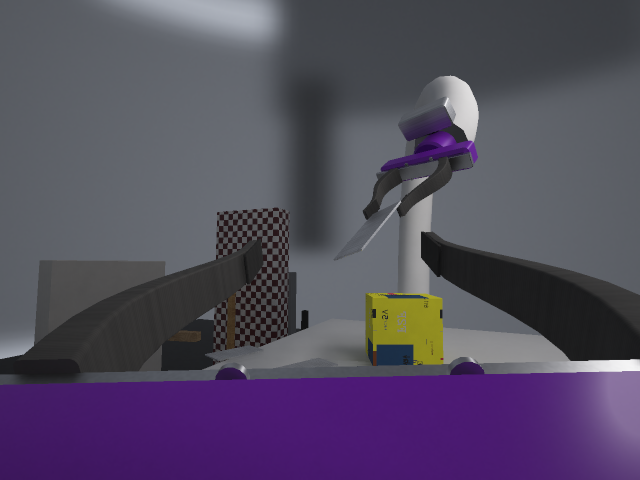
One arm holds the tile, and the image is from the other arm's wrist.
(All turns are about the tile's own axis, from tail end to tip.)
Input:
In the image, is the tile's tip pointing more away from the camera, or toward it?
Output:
Toward
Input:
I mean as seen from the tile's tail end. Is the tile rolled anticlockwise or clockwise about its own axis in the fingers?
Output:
Clockwise
